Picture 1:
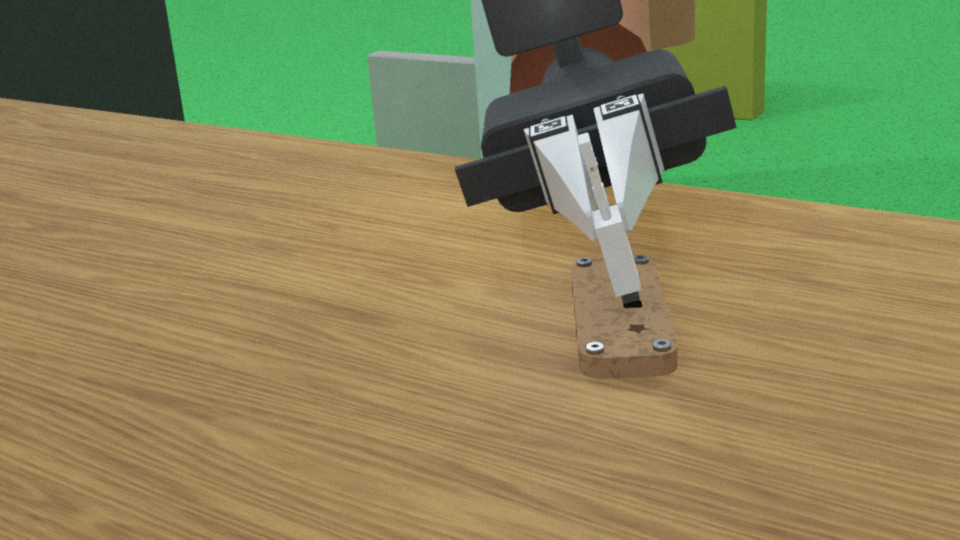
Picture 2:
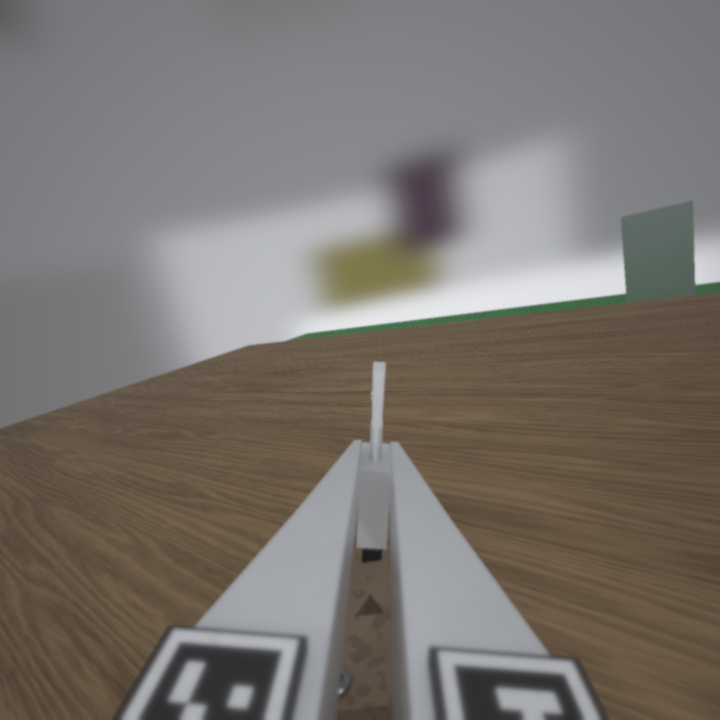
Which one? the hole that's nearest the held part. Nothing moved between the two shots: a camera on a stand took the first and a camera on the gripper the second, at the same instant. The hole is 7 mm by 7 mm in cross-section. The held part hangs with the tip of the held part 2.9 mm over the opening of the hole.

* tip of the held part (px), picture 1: (631, 298)
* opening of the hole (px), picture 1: (632, 304)
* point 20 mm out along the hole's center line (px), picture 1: (631, 253)
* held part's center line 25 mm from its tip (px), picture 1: (612, 237)
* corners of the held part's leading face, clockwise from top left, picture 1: (621, 297), (638, 292), (640, 299), (623, 304)
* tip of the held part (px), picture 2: (371, 544)
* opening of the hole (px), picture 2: (371, 554)
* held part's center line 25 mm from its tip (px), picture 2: (374, 479)
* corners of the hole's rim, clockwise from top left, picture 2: (362, 548), (381, 545), (381, 560), (361, 563)
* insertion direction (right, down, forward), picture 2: [0.21, 0.95, 0.21]
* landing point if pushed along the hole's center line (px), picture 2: (373, 551)
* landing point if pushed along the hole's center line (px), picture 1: (631, 305)

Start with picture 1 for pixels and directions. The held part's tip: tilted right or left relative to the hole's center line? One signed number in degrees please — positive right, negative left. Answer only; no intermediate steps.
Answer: 14

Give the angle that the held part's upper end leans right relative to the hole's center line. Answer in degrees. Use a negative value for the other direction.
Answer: -14

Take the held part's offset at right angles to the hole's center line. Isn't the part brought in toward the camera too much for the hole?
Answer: Yes

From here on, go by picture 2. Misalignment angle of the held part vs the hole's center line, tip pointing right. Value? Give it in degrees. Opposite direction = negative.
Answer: -14

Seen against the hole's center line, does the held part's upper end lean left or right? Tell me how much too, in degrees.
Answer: 14° right
